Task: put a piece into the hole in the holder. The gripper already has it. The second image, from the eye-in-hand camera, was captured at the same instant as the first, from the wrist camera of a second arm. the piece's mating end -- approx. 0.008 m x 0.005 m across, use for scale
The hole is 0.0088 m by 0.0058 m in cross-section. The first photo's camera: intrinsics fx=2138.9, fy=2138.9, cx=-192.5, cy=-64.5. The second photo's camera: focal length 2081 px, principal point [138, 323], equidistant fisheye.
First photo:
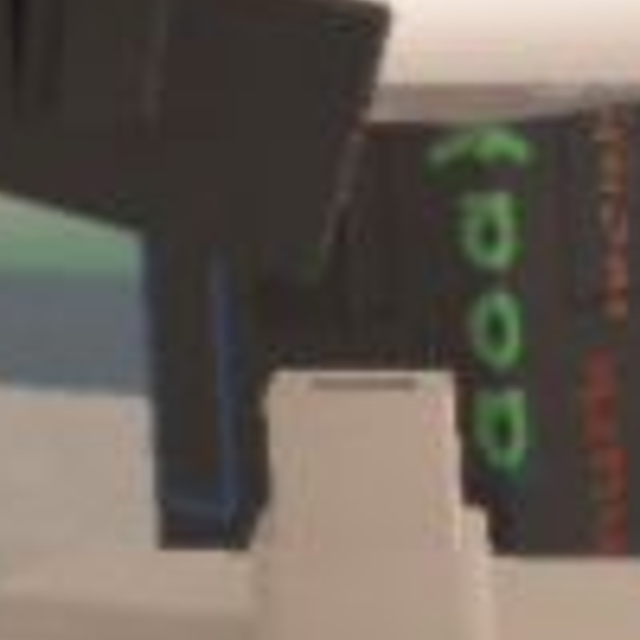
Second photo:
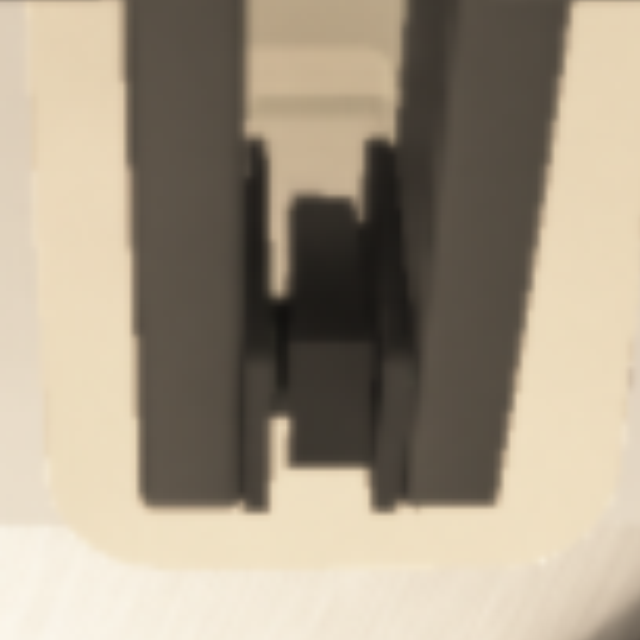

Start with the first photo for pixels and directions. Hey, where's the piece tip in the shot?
[310, 326]

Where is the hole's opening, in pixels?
[360, 384]

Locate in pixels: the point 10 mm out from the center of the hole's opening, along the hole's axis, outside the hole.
[352, 263]

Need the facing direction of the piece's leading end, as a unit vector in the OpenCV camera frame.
[0.11, 0.99, 0.00]

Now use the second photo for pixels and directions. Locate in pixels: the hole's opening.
[319, 256]

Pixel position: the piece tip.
[321, 241]

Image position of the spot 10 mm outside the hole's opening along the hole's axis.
[326, 314]

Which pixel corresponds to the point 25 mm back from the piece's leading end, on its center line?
[328, 389]

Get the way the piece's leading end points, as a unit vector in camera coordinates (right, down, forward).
[0.06, -0.43, 0.90]

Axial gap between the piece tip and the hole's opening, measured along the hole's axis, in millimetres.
5 mm

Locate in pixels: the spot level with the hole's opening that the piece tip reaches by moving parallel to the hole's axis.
[318, 214]

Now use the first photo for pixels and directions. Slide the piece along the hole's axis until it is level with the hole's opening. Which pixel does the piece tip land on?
[313, 384]

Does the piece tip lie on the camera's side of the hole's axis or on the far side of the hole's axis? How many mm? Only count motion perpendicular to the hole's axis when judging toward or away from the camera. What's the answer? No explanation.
0 mm

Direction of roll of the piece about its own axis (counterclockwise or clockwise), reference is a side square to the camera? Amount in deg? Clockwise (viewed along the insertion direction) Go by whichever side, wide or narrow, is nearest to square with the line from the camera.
Unclear from this view: somewhere between 17° clockwise and 14° counterclockwise. I'd look again from closer, or from another side.

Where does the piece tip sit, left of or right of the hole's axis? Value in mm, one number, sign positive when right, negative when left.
-4

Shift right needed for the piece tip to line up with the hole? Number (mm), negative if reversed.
4

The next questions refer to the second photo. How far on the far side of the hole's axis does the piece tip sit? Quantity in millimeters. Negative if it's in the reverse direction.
-4

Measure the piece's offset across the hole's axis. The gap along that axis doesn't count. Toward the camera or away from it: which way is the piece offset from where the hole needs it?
Toward
